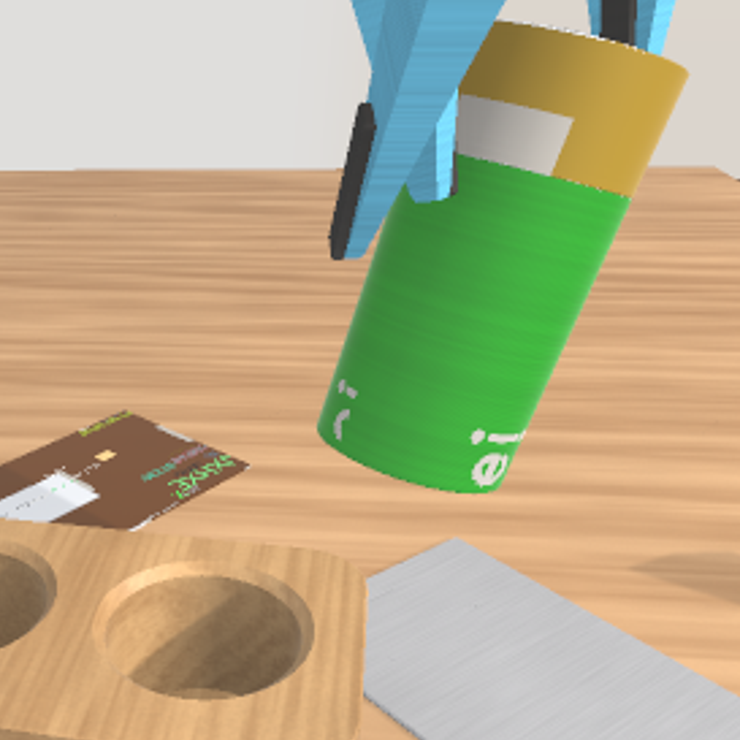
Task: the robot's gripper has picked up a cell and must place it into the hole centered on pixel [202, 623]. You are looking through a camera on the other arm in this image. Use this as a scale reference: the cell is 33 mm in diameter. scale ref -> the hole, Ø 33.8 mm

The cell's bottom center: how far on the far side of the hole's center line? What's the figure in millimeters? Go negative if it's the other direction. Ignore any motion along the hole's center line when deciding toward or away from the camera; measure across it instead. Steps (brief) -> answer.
Bottom at (406, 454), hole at (202, 623)
Gap along the axis ≈ 19.6 mm
Pushed straight in, it lands at (390, 547)
Its miss has a component of 92.4 px further from the camera
Scale that way ≈ 3.27 px/mm
Offset = 92.4 / 3.27 = 28.3 mm
Answer: 28.3
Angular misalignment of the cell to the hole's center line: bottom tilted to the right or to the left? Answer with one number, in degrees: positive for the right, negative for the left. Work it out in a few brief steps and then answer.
Bottom at (406, 454)
50 mm back along its center line: (532, 134)
If it were straight, that would be at (463, 131)
The difference has a component of 78.7 px to the right
At about 7.36 px/mm, that's 78.7 / 7.36 = 10.7 mm
Its tail end leans asin(10.7 / 50) = 12° that way, so its bottom points to the left
Answer: -12
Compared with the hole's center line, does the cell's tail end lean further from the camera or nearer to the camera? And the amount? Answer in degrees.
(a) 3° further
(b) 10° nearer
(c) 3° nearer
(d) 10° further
d
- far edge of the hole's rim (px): (215, 567)
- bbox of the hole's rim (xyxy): [104, 566, 302, 691]
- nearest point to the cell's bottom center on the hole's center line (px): (204, 526)
